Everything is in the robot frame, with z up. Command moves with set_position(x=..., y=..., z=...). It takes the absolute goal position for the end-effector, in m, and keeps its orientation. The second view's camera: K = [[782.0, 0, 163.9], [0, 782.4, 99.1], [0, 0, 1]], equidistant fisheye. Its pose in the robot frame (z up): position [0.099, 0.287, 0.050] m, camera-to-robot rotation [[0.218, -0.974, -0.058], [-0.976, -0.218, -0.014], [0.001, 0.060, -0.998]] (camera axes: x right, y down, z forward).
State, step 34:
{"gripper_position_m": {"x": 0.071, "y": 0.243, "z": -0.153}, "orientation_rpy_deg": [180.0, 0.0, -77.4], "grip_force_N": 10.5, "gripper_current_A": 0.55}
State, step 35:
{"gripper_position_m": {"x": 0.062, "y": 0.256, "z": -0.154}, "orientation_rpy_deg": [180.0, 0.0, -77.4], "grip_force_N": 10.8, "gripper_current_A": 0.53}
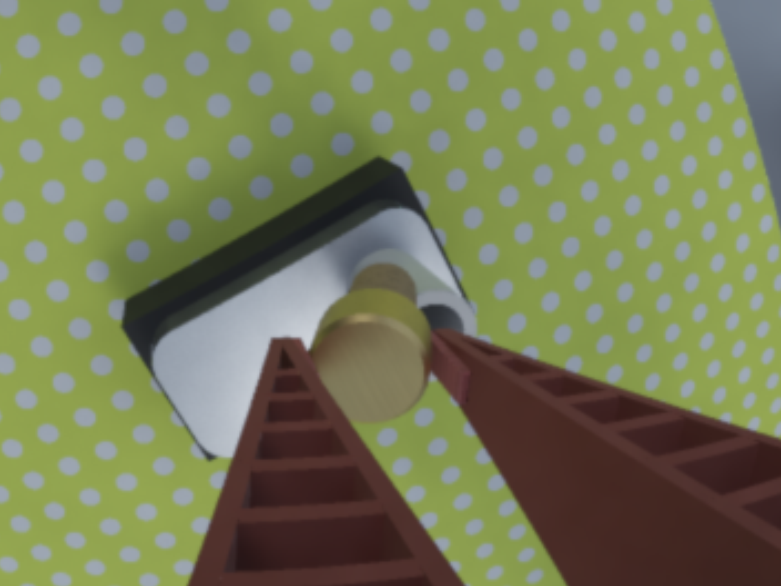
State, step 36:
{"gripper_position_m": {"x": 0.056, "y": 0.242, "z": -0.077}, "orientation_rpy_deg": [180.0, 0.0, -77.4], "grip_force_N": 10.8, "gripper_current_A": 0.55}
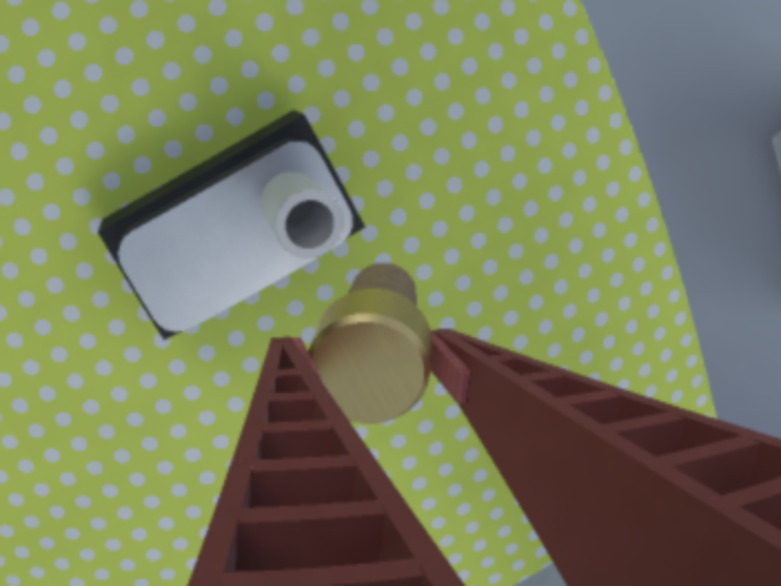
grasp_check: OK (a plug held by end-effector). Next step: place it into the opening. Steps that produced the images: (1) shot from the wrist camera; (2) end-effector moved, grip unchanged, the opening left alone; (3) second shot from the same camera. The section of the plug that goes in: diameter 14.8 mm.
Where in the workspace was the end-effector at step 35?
{"x": 0.062, "y": 0.256, "z": -0.154}
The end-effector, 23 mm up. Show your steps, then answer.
Now at {"x": 0.056, "y": 0.242, "z": -0.077}
Move by {"x": 0.000, "y": 0.000, "z": 0.023}
x: 0.056 + 0.000 = 0.056
y: 0.242 + 0.000 = 0.242
z: -0.077 + 0.023 = -0.054
Answer: set_position(x=0.056, y=0.242, z=-0.054)
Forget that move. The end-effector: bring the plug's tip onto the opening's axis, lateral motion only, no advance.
set_position(x=0.052, y=0.241, z=-0.077)
